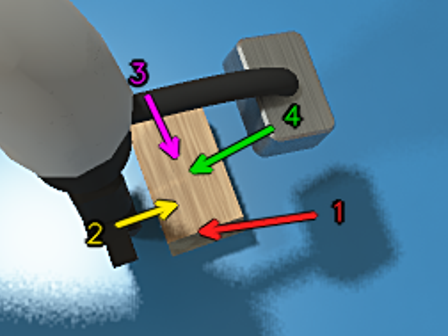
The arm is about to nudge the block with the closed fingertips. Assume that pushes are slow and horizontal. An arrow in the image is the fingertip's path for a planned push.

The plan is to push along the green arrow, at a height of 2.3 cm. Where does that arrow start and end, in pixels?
From (271, 128) to (193, 170)

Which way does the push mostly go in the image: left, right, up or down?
left

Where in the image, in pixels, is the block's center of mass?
(185, 178)

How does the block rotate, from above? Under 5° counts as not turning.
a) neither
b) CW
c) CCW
a
